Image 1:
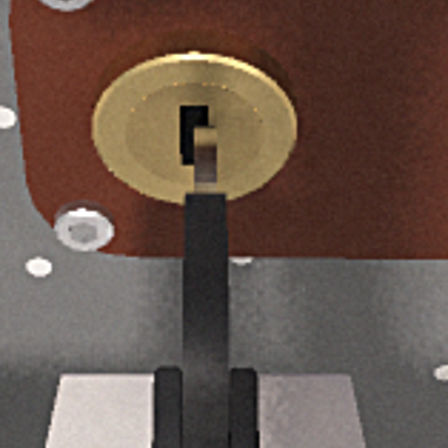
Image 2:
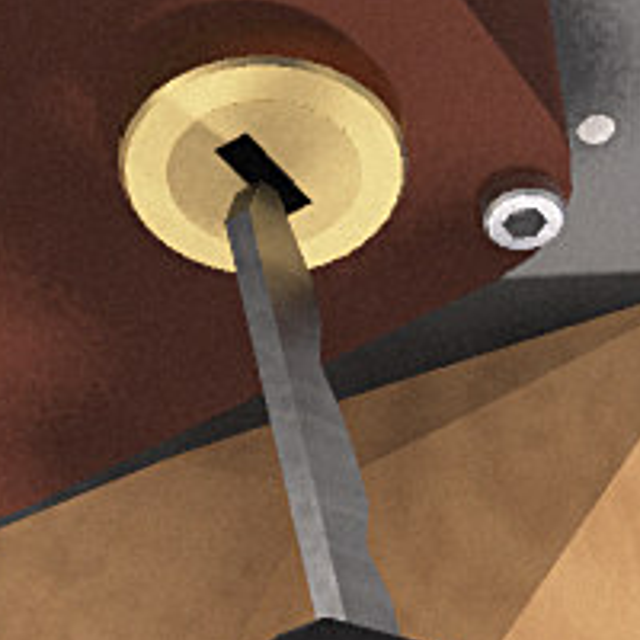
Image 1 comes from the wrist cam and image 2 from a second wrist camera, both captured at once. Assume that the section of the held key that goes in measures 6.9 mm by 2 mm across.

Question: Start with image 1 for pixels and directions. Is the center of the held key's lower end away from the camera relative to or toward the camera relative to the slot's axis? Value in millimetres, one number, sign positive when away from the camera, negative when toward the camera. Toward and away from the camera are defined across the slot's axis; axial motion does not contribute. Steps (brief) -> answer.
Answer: Image 1: tip at (205, 135), slot at (194, 135)
Image 2: tip at (256, 192), slot at (264, 176)
Let g be the gap along the axis, d the offset away from image 1's camera, and s the offset to the right in image 1
s ≈ 1.0 mm
In image 1 it looks 0.0 mm out along the axis: 0.68 g + 0.73 d = 0.0
In image 2 it looks 1.0 mm out along the axis: 0.69 g - 0.6 d + 0.4 s = 1.0
Solving: g = 0.5 mm, d = -0.4 mm
Answer: -0.4
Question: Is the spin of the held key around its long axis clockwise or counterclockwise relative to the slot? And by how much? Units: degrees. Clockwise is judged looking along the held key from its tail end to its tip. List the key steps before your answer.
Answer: Across its tip, its midline runs from (194, 135) to (215, 135)
Matched to the slot, that would run from (194, 135) to (215, 135)
So it's rolled about 0°
Answer: 0°
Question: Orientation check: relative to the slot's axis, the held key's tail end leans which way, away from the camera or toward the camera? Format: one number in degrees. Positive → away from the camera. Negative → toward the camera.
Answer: -19
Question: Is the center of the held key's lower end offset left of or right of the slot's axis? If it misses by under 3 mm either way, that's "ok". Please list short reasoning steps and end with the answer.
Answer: Tip at (205, 135), slot at (194, 135)
Gap along the axis ≈ 0.5 mm
Pushed straight in, it lands at (205, 131)
Its miss has a component of 10.5 px right
Scale that way ≈ 10.79 px/mm
Offset = 10.5 / 10.79 = 1.0 mm
Answer: ok
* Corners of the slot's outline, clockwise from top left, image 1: (179, 104), (208, 104), (208, 164), (180, 164)
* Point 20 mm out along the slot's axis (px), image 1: (191, 296)
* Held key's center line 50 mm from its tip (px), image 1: (205, 437)
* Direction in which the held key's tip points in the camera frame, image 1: [0.01, -0.50, 0.87]
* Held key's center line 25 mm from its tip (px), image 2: (338, 541)
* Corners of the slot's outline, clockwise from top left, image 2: (213, 149), (246, 131), (313, 202), (281, 218)
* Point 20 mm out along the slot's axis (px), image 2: (273, 412)
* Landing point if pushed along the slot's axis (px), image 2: (256, 186)
